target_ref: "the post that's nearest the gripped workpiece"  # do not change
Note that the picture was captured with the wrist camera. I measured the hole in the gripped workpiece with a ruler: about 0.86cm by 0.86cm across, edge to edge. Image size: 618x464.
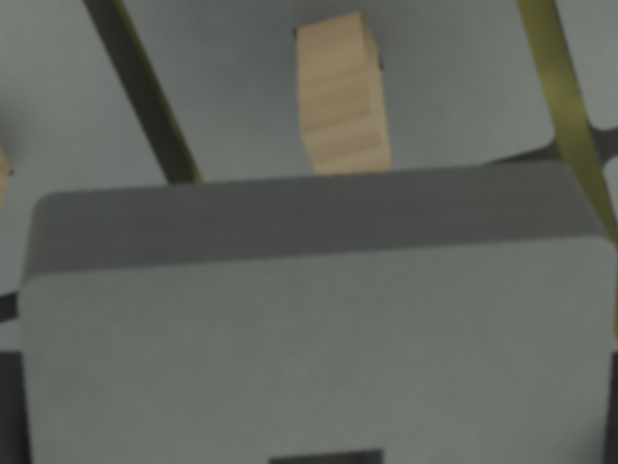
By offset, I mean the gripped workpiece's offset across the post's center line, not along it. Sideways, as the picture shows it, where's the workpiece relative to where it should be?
Too far left

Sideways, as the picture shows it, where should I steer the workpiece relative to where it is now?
Further right

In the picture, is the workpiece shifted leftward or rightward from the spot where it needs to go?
It's shifted leftward.

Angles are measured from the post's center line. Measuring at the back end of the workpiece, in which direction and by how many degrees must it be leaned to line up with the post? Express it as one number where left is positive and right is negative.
+5°

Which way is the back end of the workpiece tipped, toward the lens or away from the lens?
Toward the lens

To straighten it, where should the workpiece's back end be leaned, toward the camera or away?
It should be leaned away from the camera.

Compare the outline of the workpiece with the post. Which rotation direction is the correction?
Counterclockwise

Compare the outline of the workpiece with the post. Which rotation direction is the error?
Clockwise

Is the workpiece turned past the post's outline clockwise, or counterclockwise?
clockwise
